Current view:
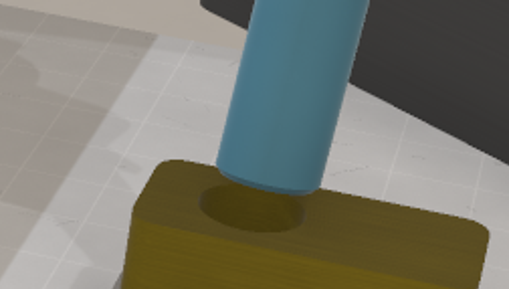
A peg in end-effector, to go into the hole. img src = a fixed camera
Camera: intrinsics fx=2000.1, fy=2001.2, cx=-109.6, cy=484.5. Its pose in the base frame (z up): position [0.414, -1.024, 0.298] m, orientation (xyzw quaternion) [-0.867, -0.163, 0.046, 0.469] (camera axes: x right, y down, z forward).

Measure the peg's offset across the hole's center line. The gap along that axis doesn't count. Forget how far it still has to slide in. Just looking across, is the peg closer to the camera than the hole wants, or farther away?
farther away
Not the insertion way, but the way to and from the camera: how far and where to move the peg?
8.5 mm closer to the camera
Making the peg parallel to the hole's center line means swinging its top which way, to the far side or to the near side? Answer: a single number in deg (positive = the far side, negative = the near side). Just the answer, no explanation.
-12
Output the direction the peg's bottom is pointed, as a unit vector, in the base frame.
[-0.04, -0.22, -0.98]
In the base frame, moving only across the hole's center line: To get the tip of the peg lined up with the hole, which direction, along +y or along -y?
-y
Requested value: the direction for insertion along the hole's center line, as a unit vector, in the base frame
[0.00, 0.00, -1.00]
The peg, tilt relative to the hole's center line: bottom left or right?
Left
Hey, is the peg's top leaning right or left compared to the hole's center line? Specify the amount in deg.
Right, 3°
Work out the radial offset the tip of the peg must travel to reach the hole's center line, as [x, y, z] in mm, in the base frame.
[-1.7, -8.7, 0.0]
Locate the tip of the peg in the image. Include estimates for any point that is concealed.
(266, 181)
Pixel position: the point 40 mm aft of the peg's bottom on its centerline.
(300, 45)
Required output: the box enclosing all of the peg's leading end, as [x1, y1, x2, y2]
[220, 167, 311, 194]
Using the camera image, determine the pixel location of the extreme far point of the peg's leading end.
(267, 171)
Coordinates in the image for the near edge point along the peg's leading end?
(265, 190)
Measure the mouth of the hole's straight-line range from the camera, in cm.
59.6 cm
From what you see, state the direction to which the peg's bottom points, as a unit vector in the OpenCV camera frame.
[-0.18, 0.91, 0.38]
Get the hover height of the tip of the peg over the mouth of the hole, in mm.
5.2 mm
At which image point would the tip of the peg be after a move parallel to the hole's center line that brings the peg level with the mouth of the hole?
(263, 197)
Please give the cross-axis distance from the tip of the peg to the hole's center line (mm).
8.9 mm
